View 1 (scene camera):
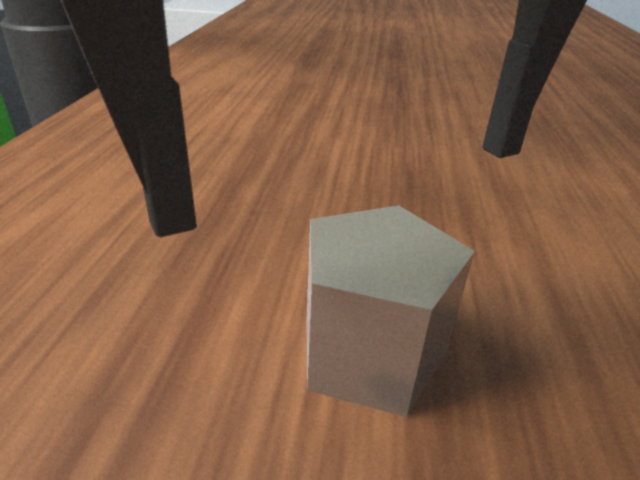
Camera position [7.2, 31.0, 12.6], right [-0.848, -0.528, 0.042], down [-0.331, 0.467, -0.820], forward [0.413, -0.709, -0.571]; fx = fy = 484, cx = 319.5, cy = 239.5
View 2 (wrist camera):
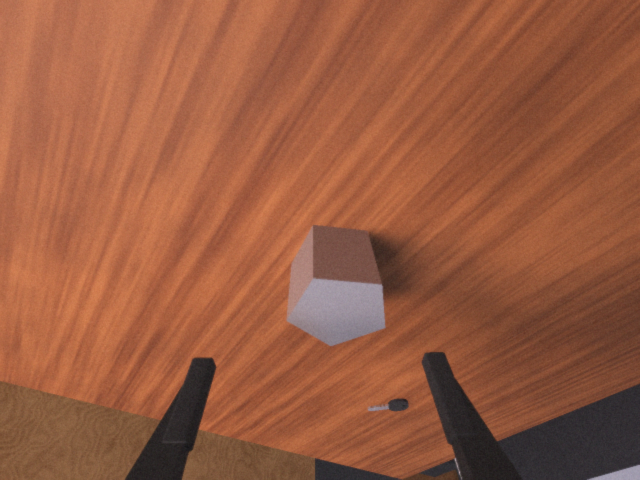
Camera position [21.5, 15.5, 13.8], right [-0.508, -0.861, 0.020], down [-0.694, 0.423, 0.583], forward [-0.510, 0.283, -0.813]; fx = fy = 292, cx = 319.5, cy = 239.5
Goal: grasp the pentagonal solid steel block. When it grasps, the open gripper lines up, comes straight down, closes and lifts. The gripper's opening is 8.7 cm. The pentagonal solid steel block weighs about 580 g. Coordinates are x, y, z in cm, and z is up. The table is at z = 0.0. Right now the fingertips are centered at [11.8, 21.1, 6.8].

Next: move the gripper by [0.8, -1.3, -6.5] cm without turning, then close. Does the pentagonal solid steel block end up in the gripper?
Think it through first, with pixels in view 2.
Open fingertips: [253, 244] and [404, 241]
Their height above the table: 0.3 cm
Way in: clear.
The fingers overlap it by 4.1 cm from their tips.
Width at the pads: 3.8 cm
Once gripped, the pads press on it about 20° from head-on.
Weight: about 580 g
Center of mass: [336, 282], 1.3 cm horizontally from the middle of where it's gripped
The pads can hold that.
Answer: Yes.
